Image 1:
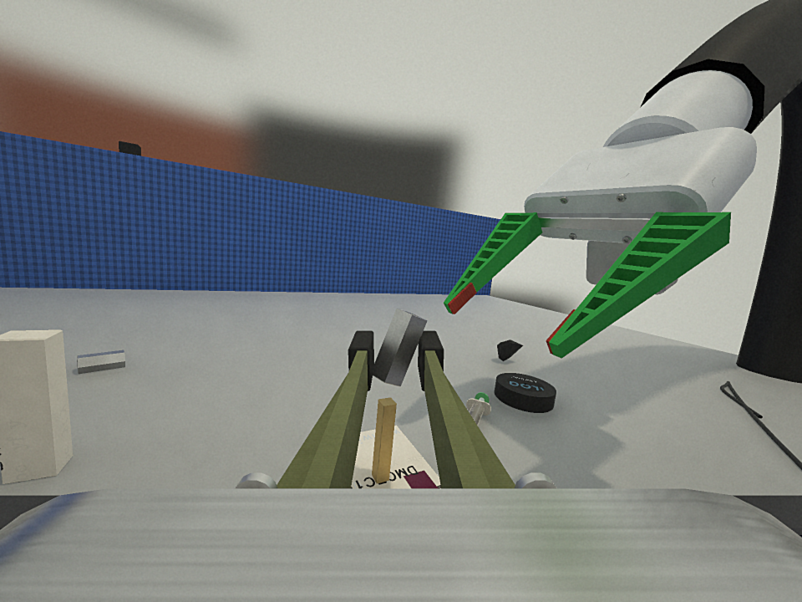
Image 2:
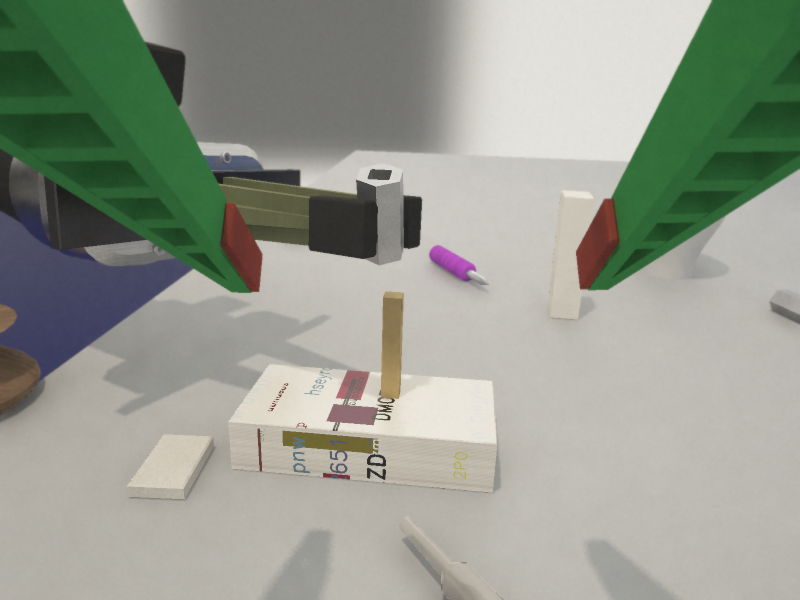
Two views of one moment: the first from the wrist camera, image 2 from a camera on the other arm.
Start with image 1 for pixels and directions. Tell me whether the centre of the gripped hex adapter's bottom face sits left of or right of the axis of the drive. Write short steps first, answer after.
Lower end at (385, 378), drive at (387, 401)
Gap along the axis ≈ 13.1 mm
Pushed straight on, it lands at (383, 407)
Its miss has a component of 3.5 px left
Scale that way ≈ 2.34 px/mm
Offset = 3.5 / 2.34 = 1.5 mm
=> Left

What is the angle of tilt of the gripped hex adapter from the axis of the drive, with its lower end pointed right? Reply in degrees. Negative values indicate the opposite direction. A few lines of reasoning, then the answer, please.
Lower end at (385, 378)
20 mm back along its center line: (404, 333)
If it were straight, that would be at (390, 331)
The difference has a component of 14.2 px right
At about 2.47 px/mm, that's 14.2 / 2.47 = 5.7 mm
Its upper end leans asin(5.7 / 20) = 17° that way, so its lower end points left
=> -17

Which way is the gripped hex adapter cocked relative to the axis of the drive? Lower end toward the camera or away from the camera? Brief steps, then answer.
If it were straight, the gripped hex adapter would be seen about 67° from end-on
It's seen about 75° from end-on
Its upper end leans 75 - 67 = 8° away from the camera, so its lower end points toward the camera
=> Toward

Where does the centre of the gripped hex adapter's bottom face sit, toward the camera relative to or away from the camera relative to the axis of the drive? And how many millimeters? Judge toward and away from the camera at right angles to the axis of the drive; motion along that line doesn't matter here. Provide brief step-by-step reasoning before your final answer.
Image 1: lower end at (385, 378), drive at (387, 401)
Image 2: lower end at (382, 252), drive at (393, 294)
Let g be the gap along the axis, d the offset away from image 1's camera, and s the offset to the right in image 1
s ≈ -1.5 mm
In image 1 it looks 9.0 mm out along the axis: 0.89 g + 0.46 d = 9.0
In image 2 it looks -4.0 mm across the axis (right is positive): 0.84 d - 0.55 s = -4.0
Solving: g = 13.1 mm, d = -5.7 mm
=> Toward, 5.7 mm
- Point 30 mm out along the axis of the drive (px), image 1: (393, 335)
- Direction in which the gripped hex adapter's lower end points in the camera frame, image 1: [-0.37, 0.93, 0.01]
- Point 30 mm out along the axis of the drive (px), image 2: (396, 205)
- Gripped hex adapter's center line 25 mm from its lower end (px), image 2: (380, 184)
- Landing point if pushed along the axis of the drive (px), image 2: (381, 290)

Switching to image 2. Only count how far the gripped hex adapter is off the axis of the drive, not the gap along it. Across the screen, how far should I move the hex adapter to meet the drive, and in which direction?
3.9 mm to the right

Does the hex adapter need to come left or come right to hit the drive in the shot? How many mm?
Right, 3.9 mm
